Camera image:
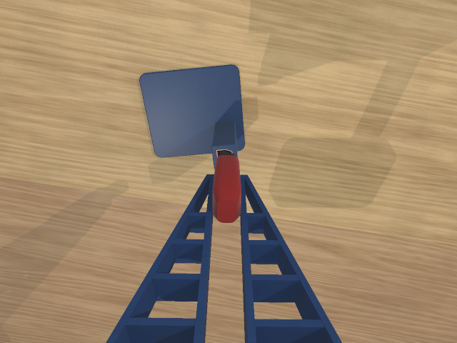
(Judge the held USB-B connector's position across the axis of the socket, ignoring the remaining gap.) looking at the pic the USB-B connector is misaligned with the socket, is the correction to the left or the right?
to the left
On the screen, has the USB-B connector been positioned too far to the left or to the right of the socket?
It has been positioned too far to the right.
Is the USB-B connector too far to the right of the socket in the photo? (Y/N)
Y
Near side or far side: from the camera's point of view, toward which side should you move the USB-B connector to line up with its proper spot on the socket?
Far side
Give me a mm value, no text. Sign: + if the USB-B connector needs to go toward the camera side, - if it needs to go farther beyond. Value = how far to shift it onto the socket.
-9
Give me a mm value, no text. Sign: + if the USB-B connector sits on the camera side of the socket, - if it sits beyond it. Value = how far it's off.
9
